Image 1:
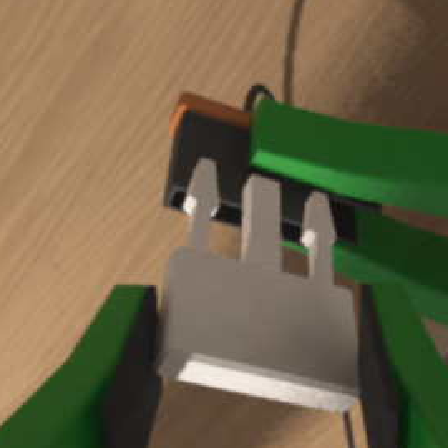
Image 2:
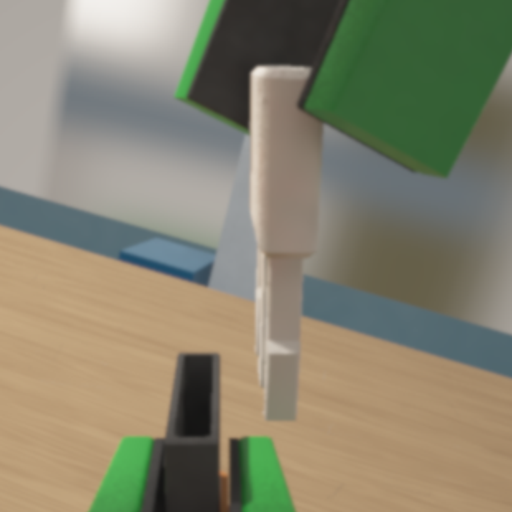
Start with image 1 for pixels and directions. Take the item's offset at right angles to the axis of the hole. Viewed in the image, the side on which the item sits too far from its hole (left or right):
Right

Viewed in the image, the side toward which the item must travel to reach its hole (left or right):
Left

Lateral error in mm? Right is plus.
4 mm

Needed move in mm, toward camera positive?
-12 mm

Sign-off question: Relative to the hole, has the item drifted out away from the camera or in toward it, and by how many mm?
In toward the camera, 12 mm

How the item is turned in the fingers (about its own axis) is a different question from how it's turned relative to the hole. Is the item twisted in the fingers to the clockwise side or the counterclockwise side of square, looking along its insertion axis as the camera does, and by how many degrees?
the clockwise side, 24 degrees

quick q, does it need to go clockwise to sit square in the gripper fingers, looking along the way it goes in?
no

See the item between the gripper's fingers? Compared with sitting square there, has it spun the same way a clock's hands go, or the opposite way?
It has spun the same way as a clock's hands, by 24°.
